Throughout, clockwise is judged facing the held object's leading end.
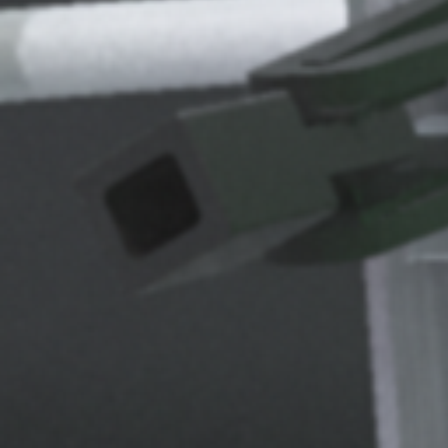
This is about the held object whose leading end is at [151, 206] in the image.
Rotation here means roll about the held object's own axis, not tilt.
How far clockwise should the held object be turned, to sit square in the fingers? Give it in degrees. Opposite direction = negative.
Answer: 25
